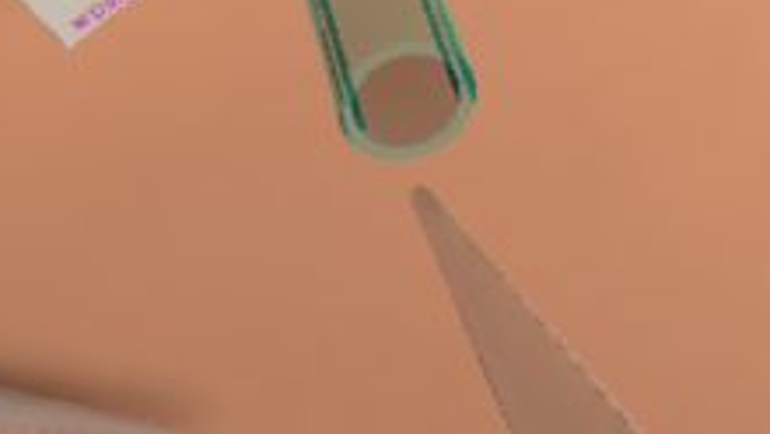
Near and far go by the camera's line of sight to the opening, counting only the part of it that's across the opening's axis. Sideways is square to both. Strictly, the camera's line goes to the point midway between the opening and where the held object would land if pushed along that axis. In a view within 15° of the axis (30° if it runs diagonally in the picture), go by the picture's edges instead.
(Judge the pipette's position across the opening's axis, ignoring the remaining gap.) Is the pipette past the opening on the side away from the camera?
Yes
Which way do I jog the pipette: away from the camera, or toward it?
toward
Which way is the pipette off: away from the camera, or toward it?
away
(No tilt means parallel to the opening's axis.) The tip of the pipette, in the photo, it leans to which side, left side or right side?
left
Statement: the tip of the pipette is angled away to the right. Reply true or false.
false
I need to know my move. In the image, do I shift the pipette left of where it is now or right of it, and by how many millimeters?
Right of it, 1.4 mm
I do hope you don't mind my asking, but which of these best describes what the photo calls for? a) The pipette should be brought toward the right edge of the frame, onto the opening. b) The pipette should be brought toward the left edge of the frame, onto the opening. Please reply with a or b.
a
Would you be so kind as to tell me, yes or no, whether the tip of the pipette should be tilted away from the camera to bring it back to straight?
No
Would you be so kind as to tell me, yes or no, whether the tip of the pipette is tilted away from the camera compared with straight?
Yes
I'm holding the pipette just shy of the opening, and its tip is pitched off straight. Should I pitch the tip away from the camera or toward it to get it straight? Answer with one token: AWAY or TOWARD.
TOWARD
